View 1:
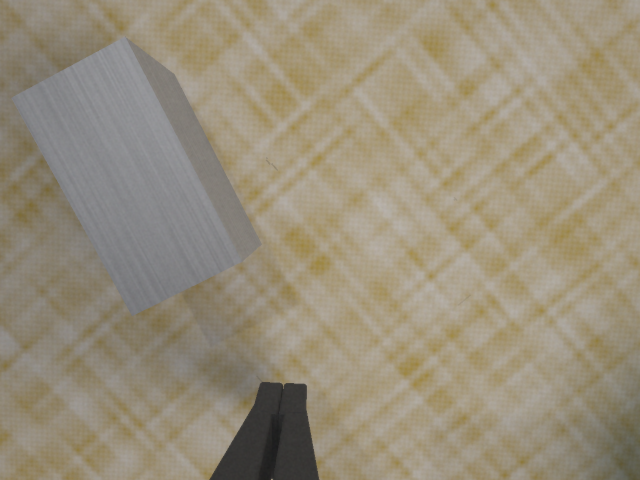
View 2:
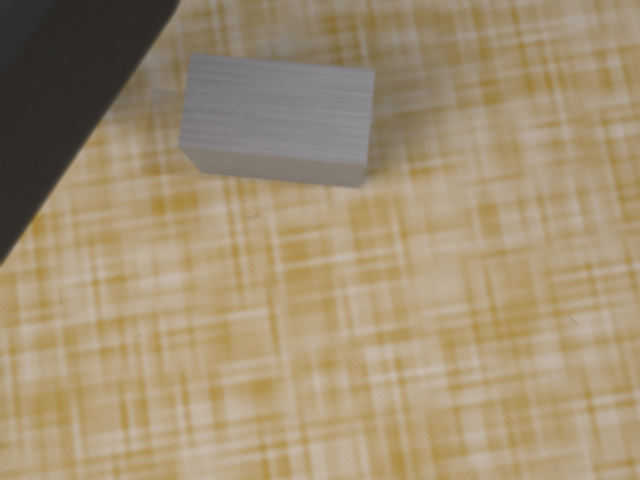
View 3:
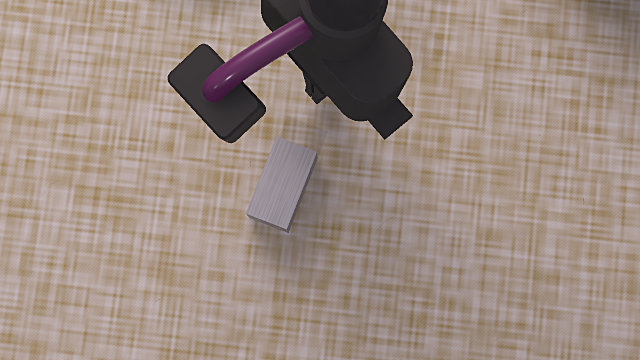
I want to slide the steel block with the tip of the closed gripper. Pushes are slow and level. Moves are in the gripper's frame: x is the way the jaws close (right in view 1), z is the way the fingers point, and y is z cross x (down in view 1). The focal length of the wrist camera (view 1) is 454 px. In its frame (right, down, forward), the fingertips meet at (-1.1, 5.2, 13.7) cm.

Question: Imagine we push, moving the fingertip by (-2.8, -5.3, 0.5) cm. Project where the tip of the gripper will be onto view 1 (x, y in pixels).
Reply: (191, 236)

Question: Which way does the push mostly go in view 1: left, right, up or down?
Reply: up

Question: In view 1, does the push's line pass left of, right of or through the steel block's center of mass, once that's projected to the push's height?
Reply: Through it

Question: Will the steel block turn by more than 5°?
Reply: No.
